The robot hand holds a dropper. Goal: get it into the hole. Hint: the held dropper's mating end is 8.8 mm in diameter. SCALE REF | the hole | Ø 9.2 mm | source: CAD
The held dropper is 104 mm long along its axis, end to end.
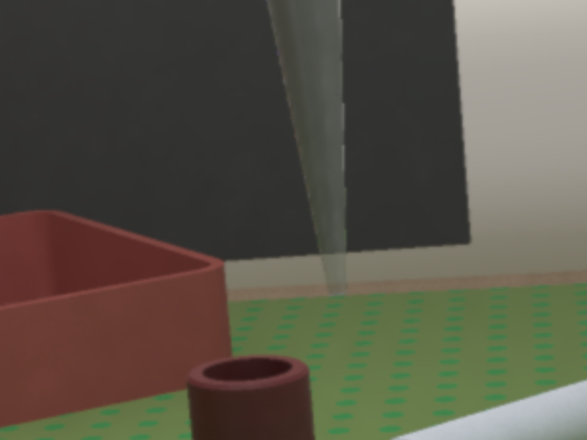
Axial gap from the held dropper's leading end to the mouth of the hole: 9 mm

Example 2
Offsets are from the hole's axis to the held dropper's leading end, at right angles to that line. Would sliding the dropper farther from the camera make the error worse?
No

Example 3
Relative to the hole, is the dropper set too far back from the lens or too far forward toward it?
Too far forward toward the lens, 8 mm.
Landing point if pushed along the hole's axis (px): (345, 384)

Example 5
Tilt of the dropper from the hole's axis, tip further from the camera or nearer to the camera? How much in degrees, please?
Nearer, 8°

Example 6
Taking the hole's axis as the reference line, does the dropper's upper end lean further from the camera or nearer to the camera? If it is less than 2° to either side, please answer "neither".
Further
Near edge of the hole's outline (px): (247, 381)
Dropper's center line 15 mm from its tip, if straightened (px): (325, 140)
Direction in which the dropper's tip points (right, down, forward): [0.12, 0.99, 0.02]
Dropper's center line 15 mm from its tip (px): (320, 139)
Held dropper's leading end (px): (337, 293)
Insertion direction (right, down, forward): [0.11, 0.98, 0.16]
